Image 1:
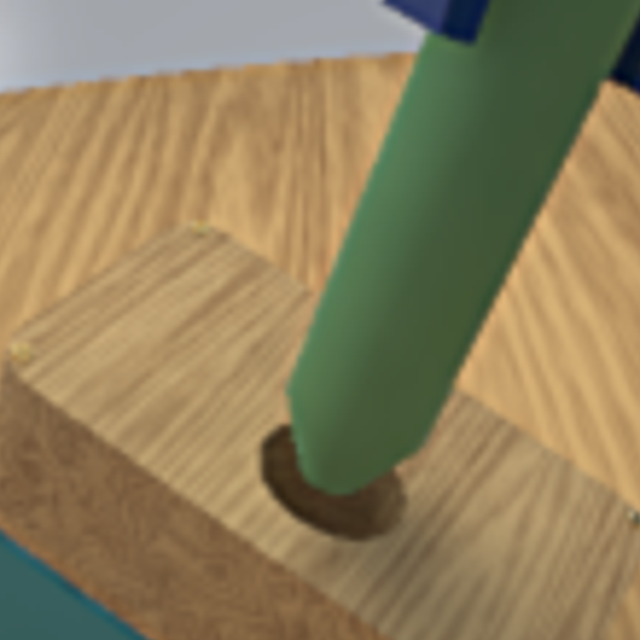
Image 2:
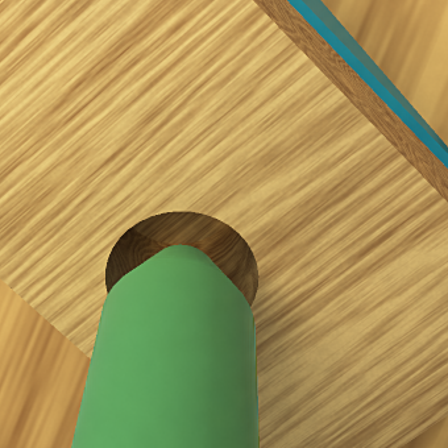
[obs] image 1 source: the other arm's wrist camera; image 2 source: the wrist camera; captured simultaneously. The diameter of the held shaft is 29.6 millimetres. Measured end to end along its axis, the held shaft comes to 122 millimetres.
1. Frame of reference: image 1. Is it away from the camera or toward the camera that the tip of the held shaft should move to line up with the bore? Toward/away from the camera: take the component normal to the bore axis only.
toward

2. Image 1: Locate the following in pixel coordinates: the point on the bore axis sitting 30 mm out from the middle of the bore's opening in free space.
[392, 372]

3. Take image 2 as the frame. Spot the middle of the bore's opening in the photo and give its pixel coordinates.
[181, 279]

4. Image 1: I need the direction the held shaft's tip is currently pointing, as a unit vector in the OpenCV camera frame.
[-0.35, 0.70, 0.62]

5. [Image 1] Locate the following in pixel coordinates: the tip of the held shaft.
[332, 469]

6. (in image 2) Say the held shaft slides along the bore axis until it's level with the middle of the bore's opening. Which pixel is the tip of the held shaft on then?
[182, 271]

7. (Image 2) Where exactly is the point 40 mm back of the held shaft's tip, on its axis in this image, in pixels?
[169, 414]

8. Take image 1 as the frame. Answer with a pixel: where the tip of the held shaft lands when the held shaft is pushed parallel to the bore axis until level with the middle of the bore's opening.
[331, 471]

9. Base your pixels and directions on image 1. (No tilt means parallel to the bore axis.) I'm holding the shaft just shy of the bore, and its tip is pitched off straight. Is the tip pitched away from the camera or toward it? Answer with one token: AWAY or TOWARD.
AWAY

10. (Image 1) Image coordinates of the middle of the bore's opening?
[333, 478]

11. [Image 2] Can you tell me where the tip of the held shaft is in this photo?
[182, 273]

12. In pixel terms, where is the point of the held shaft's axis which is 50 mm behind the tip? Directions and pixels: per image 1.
[415, 280]

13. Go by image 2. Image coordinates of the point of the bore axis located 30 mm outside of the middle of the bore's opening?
[185, 380]
